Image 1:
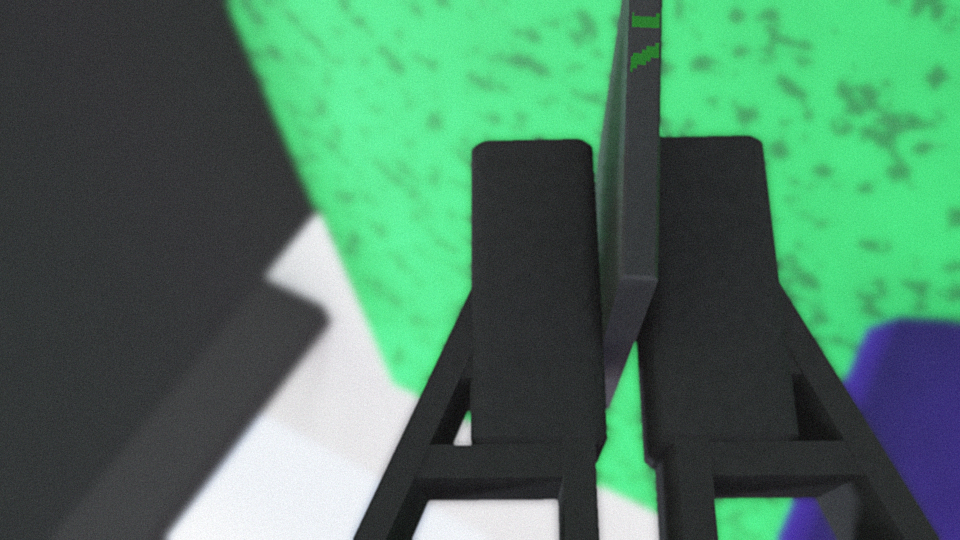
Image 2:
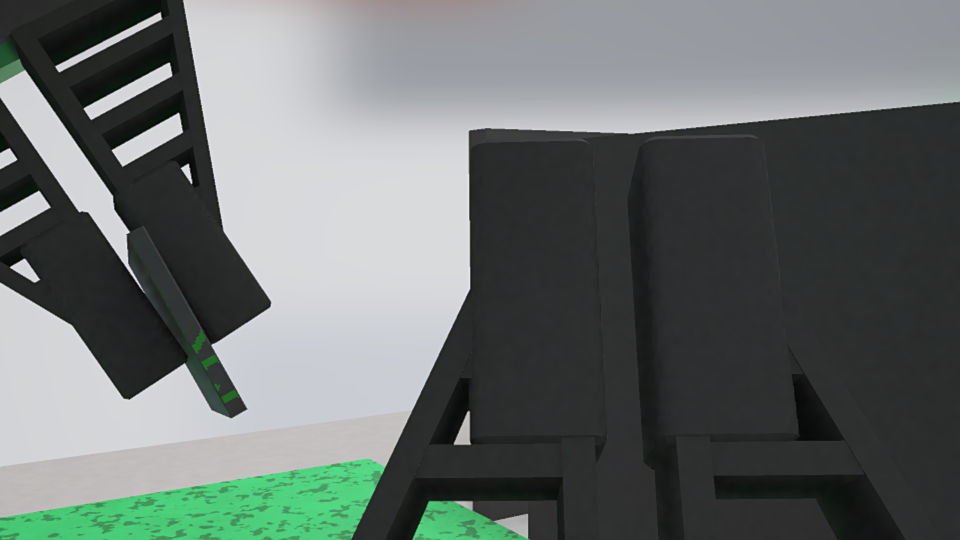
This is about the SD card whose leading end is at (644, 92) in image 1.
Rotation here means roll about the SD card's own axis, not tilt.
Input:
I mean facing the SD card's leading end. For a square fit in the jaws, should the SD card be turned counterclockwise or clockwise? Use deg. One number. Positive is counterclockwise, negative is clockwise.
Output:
+5

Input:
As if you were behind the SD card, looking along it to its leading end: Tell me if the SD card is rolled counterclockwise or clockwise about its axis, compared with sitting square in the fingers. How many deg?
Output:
Counterclockwise, 5 degrees

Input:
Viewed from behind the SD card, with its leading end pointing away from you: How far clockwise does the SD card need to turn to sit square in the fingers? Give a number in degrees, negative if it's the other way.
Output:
+5
